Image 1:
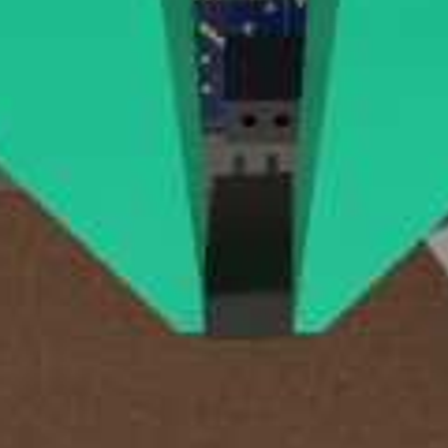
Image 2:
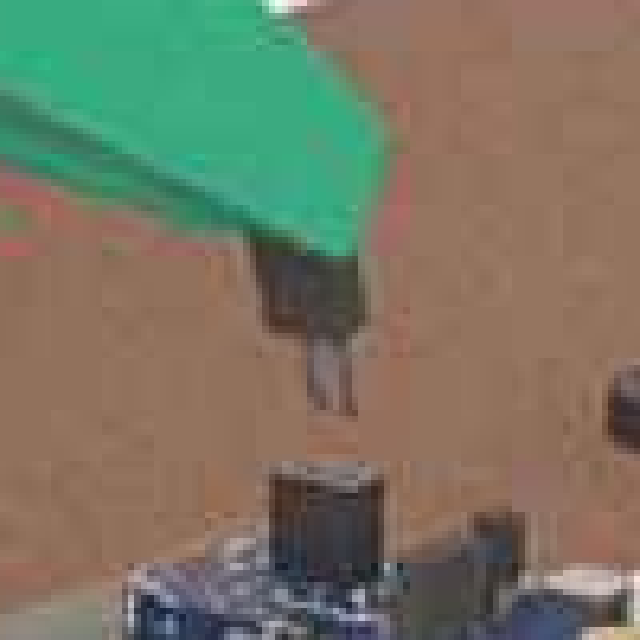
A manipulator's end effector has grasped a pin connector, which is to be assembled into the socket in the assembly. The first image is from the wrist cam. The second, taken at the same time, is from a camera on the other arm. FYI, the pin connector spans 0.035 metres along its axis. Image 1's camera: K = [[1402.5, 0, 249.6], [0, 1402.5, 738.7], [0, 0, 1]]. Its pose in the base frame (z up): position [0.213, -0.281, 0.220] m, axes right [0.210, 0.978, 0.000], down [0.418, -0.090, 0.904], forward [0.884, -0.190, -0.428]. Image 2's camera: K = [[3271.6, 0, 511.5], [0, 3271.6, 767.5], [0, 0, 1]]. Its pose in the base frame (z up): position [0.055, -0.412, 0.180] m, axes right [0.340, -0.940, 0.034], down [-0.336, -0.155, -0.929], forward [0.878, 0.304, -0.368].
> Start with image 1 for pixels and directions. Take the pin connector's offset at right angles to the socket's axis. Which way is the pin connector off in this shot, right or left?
It's off to the left.
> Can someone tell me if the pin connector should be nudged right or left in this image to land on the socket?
It should be nudged right.
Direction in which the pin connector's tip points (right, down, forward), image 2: [0.14, 0.76, 0.64]
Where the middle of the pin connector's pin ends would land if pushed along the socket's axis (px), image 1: (255, 118)
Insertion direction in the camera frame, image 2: [-0.03, 0.93, 0.37]
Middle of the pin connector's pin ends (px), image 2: (335, 411)
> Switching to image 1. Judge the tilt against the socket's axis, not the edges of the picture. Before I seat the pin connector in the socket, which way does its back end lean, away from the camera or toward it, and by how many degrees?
Toward the camera, by 21 degrees.
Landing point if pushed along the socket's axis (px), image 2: (334, 476)
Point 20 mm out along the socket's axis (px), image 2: (331, 256)
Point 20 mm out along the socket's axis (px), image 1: (266, 262)
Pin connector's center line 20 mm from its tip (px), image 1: (251, 242)
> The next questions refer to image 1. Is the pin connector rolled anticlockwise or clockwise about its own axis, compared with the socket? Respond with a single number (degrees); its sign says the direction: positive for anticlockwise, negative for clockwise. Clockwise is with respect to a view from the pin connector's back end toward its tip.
3
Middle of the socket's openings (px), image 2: (328, 473)
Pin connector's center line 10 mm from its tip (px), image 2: (316, 317)
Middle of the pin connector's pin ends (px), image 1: (255, 159)
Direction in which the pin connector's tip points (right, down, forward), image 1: [0.02, -0.69, 0.72]
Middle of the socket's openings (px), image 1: (265, 122)
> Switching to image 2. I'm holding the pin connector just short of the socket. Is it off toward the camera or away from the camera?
It's off toward the camera.
